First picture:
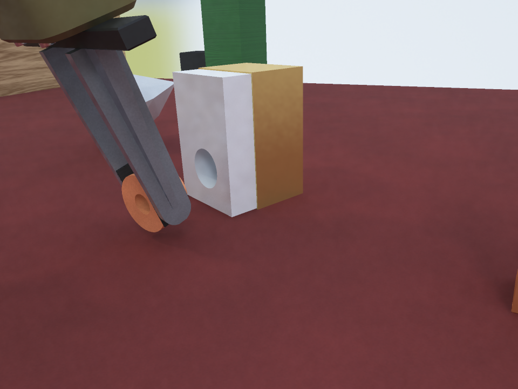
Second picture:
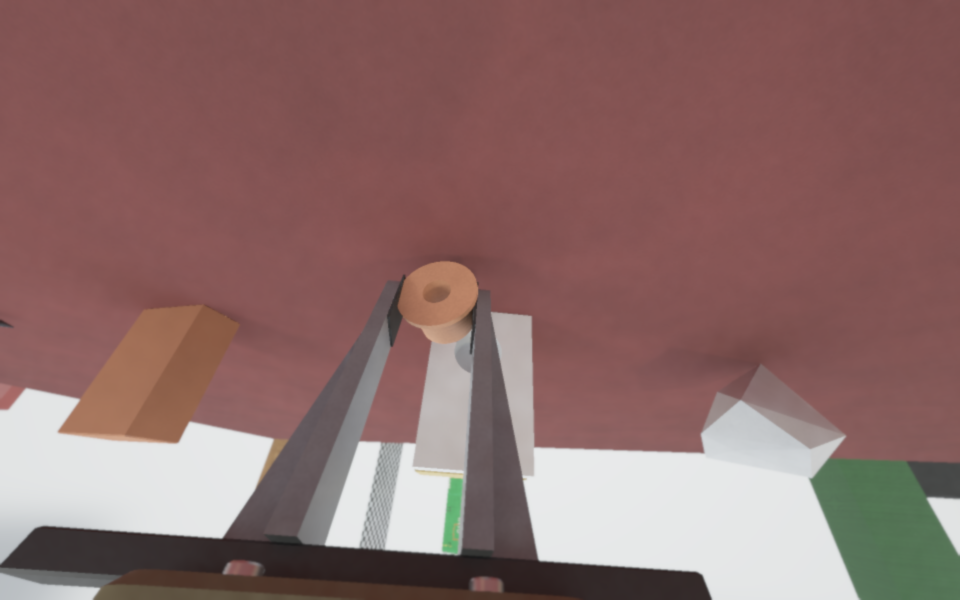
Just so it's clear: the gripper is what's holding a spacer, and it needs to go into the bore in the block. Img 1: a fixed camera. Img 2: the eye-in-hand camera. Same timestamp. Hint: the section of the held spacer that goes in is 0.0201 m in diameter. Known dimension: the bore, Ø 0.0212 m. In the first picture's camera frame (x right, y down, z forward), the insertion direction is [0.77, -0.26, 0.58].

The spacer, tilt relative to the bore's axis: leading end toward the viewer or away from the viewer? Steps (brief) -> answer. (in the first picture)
If it were straight, the spacer would be seen about 65° from end-on
It's seen about 55° from end-on
Its tail end leans 65 - 55 = 10° toward the viewer, so its leading end points away from the viewer
So: away
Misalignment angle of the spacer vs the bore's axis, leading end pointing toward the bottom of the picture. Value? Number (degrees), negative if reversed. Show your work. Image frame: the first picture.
Leading end at (171, 188)
10 mm back along its center line: (155, 197)
If it were straight, that would be at (151, 194)
The difference has a component of 3.9 px toward the bottom of the picture
At about 2.25 px/mm, that's 3.9 / 2.25 = 1.7 mm
Its tail end leans asin(1.7 / 10) = 10° that way, so its leading end points toward the top of the picture
So: -10
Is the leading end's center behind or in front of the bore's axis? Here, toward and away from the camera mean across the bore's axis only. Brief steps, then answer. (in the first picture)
The first picture: leading end at (171, 188), bore at (205, 168)
The second picture: leading end at (448, 320), bore at (478, 351)
Let g be the gap along the axis, d the offset away from the first picture's camera, and s the offset downward in the first picture
s ≈ 5.0 mm
In the first picture it looks 17.3 mm out along the axis: 0.87 g + 0.5 d - 0.01 s = 17.3
In the second picture it looks -13.3 mm across the axis (right is positive): 0.88 d - 0.47 s = -13.3
Solving: g = 27.1 mm, d = -12.4 mm
So: in front
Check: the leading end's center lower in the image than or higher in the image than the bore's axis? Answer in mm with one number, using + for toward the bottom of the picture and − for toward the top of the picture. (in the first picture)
5.0
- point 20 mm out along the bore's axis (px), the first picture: (171, 177)
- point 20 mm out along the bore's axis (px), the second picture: (482, 332)
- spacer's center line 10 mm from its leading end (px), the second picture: (441, 304)
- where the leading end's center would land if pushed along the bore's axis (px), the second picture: (448, 348)
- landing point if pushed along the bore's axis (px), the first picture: (220, 174)
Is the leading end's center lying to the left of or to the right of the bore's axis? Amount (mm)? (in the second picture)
13.3 mm left
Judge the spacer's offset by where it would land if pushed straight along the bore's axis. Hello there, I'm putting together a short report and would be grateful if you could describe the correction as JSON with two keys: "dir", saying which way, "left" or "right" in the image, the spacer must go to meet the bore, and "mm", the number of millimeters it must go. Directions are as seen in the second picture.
{"dir": "right", "mm": 13.3}
